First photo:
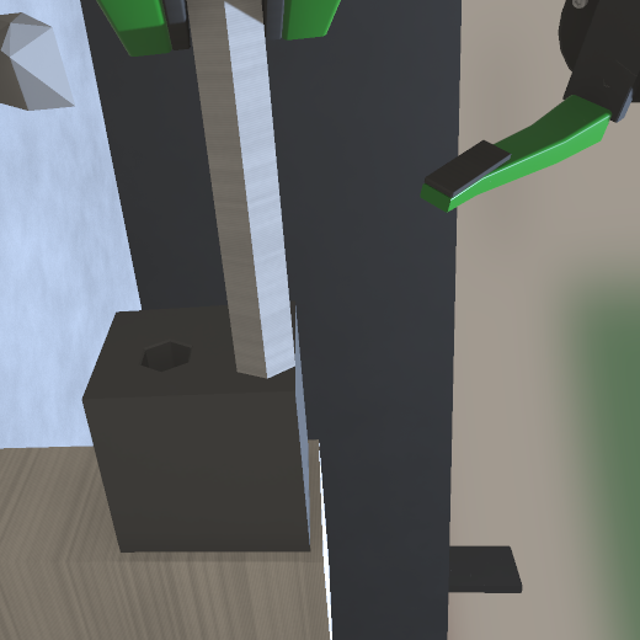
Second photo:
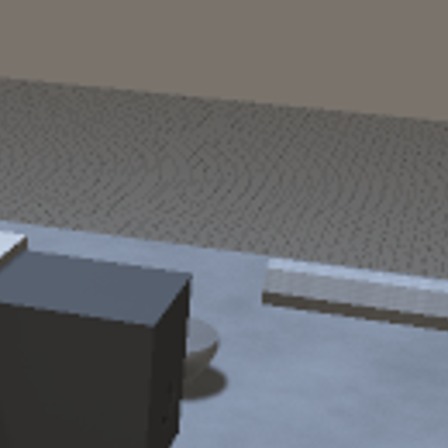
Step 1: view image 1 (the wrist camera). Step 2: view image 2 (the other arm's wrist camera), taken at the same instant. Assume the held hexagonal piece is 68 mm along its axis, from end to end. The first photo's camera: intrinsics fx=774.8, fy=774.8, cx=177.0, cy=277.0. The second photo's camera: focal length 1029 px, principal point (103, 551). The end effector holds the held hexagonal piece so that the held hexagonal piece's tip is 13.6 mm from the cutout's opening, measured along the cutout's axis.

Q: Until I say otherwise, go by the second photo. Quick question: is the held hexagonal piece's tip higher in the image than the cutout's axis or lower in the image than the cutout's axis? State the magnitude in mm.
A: Higher, 27.6 mm

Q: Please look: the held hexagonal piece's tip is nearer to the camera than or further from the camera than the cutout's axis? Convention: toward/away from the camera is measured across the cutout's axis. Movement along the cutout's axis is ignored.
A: Further

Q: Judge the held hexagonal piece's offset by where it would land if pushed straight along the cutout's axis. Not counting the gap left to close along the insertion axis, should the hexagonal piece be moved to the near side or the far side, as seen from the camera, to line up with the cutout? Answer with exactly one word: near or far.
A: near

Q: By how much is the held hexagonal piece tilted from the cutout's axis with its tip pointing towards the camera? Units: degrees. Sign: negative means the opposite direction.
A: 0

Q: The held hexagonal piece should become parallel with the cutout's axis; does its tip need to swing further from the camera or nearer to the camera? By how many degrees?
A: 0°
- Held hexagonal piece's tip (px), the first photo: (265, 359)
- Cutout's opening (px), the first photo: (165, 354)
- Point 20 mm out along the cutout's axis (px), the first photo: (147, 257)
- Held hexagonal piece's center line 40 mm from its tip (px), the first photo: (233, 82)
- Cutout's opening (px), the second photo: (168, 403)
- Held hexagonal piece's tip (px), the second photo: (266, 281)
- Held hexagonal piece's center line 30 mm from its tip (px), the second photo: (413, 302)
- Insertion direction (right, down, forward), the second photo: [-0.95, -0.20, 0.23]
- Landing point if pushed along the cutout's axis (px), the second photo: (202, 272)
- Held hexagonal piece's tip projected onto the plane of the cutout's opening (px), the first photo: (273, 433)

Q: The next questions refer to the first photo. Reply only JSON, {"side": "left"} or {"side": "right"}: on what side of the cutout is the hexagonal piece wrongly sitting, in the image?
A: {"side": "right"}

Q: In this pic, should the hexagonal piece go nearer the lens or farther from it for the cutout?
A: Farther

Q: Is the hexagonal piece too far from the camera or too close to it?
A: Too close to the camera, by 26.2 mm.
